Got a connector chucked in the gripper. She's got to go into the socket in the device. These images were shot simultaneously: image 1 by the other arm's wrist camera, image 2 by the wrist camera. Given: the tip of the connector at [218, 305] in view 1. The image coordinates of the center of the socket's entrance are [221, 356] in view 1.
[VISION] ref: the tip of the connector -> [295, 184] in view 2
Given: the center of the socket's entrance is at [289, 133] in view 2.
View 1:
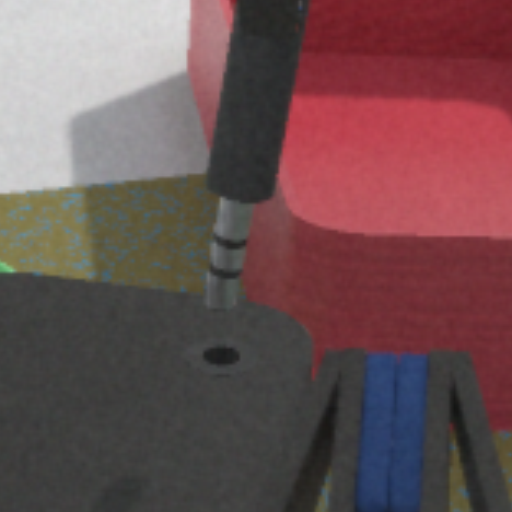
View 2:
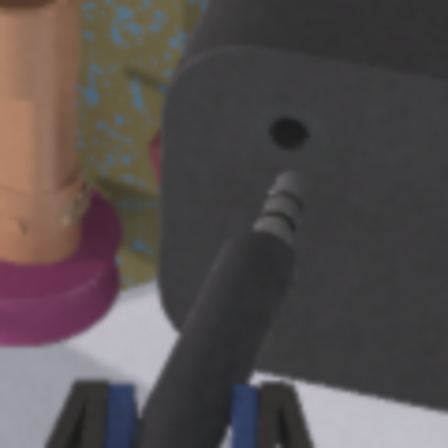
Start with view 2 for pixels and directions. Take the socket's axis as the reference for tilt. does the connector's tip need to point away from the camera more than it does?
no
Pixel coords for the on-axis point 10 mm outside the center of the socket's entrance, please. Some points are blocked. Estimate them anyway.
[264, 195]
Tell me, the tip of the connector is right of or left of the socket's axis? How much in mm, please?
Right, 2 mm
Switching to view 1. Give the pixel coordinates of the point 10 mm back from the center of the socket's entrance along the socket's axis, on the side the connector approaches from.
[224, 273]
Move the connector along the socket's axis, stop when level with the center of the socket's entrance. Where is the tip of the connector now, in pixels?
[216, 367]
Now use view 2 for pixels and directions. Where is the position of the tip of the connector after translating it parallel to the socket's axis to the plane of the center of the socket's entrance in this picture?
[313, 139]
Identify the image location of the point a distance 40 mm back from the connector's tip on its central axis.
[177, 436]
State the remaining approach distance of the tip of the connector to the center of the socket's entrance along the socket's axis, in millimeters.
7 mm
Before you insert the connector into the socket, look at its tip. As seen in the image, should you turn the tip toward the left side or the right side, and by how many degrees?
The left side, 2 degrees
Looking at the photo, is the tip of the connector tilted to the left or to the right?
To the right.
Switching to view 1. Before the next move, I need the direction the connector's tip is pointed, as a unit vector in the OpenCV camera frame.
[-0.19, 0.87, 0.45]
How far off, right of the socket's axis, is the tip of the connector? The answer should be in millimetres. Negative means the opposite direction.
-1
